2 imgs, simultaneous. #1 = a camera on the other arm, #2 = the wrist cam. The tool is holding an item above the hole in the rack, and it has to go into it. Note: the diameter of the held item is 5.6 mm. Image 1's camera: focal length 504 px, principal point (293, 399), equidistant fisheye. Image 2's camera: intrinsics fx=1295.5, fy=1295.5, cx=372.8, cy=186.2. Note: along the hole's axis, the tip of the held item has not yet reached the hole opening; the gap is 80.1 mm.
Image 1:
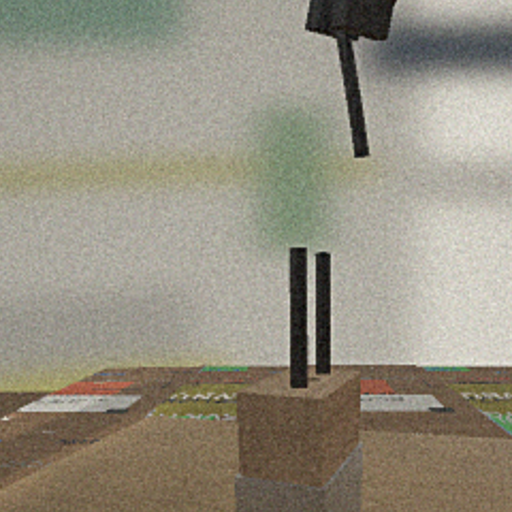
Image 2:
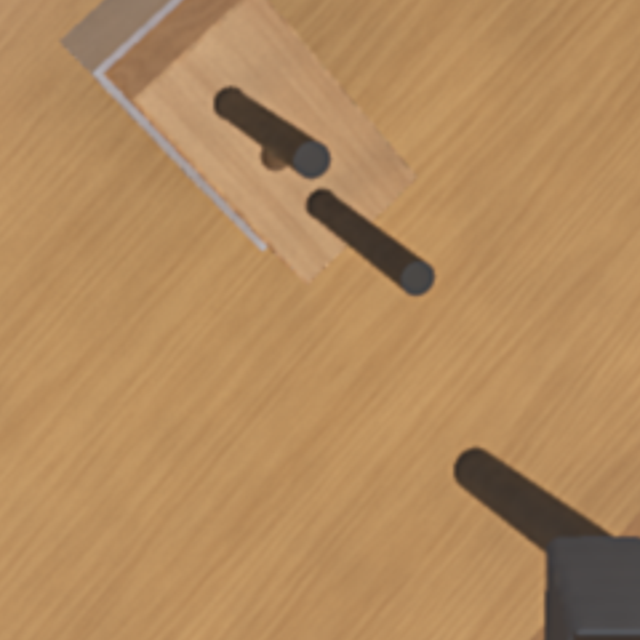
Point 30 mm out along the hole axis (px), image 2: (334, 197)
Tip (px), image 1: (362, 157)
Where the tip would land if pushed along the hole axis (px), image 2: (281, 275)
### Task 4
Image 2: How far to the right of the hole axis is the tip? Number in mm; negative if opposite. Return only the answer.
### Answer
0
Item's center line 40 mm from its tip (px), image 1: (346, 54)
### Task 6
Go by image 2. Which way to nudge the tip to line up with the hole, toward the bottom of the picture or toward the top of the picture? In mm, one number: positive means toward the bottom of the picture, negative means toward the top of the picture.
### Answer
-22
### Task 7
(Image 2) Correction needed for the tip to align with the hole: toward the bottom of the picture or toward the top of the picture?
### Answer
Up
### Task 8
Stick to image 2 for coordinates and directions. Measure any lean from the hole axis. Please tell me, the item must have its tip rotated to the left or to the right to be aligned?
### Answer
To the left.
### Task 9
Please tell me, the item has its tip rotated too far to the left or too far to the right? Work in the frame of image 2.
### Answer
Too far to the right.
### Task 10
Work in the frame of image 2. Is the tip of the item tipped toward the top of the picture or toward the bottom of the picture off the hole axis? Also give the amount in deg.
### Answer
Down, 11.5°
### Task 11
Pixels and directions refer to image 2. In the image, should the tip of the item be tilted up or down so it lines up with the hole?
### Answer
up
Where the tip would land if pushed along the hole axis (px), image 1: (363, 373)
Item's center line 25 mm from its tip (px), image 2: (558, 529)
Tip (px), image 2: (474, 469)
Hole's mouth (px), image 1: (312, 379)
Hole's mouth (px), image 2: (276, 154)
